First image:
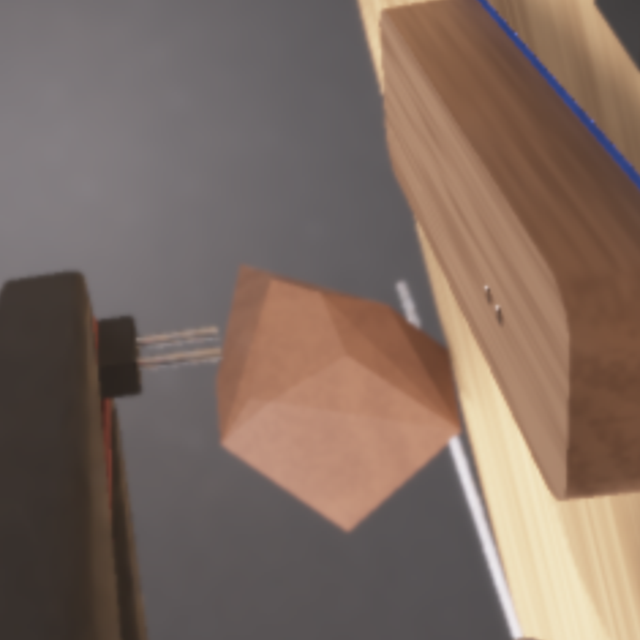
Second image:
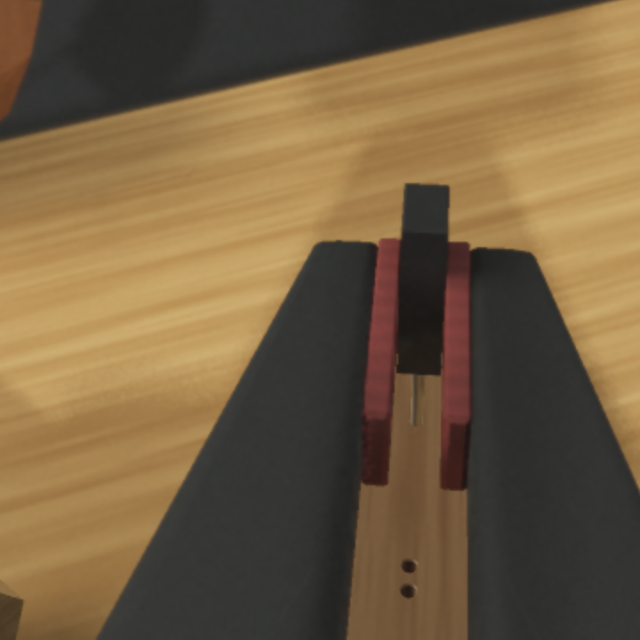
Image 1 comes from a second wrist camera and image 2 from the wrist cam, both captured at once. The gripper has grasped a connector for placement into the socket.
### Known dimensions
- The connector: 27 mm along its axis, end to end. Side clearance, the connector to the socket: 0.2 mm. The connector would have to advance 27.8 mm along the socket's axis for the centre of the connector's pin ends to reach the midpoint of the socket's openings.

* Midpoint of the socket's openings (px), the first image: (493, 305)
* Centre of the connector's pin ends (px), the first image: (219, 342)
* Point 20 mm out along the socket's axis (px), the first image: (294, 333)
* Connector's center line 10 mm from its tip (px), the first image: (125, 355)
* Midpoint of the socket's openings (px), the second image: (409, 578)
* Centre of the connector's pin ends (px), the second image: (417, 410)
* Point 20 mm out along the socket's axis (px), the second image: (414, 461)
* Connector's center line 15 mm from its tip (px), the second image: (421, 302)
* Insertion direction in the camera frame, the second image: [-0.01, 0.86, 0.51]
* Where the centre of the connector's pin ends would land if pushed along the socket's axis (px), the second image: (410, 577)
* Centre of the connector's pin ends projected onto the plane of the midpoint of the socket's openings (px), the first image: (493, 303)
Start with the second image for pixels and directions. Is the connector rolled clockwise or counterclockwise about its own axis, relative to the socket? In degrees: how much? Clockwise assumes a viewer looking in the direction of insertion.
0°
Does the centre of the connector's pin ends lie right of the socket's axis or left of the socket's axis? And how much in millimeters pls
0 mm
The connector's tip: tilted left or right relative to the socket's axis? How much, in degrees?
0°
